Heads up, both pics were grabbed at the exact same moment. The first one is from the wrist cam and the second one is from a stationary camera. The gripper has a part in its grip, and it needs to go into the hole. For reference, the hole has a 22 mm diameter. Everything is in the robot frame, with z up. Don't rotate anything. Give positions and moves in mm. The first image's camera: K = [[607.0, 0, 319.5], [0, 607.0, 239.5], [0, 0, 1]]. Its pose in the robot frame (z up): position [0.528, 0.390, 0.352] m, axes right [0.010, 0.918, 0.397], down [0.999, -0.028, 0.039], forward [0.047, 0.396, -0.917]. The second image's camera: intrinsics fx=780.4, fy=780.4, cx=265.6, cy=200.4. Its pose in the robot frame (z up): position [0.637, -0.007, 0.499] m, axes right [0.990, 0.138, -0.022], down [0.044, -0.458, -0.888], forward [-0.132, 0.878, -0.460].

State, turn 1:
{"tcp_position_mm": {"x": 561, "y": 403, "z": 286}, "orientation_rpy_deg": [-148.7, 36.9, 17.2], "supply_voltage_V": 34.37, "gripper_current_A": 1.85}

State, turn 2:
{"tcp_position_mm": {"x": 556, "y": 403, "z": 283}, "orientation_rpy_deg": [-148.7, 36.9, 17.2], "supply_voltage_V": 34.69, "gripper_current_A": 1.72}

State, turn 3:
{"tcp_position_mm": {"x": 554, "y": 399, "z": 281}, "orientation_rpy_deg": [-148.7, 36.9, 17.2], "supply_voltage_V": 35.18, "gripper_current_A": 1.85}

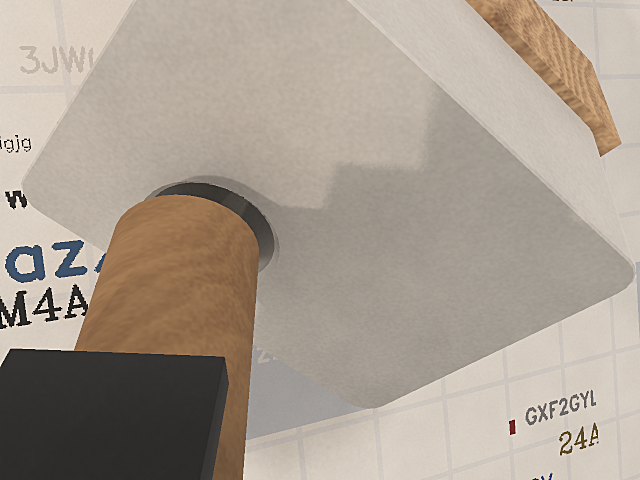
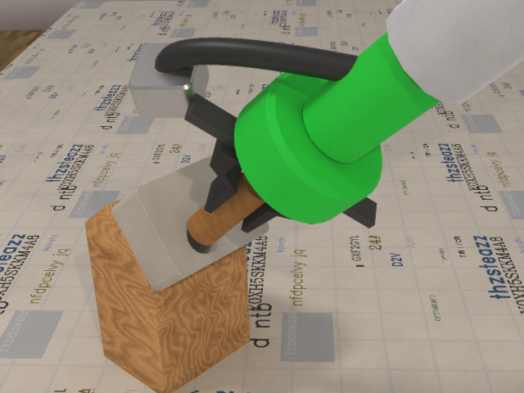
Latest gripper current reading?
1.85 A

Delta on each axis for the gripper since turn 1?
{"x": -7, "y": -4, "z": -5}

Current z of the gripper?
281
